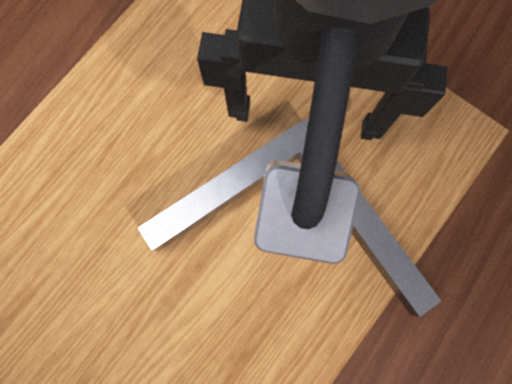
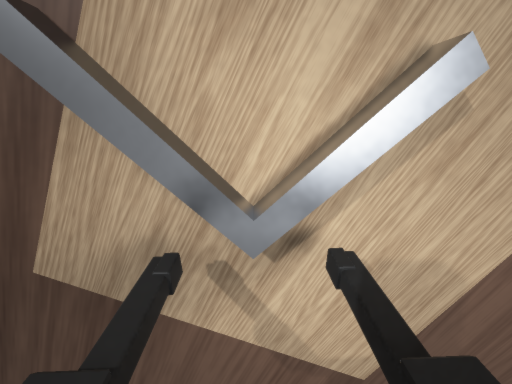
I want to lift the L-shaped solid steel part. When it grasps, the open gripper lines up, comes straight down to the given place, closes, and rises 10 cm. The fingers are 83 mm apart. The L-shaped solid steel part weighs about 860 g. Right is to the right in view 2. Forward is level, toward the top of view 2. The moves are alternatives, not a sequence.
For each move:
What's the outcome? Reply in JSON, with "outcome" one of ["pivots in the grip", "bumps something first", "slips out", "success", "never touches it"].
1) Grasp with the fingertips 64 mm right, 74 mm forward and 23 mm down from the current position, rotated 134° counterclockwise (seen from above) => {"outcome": "pivots in the grip"}
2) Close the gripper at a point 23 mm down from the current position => {"outcome": "slips out"}
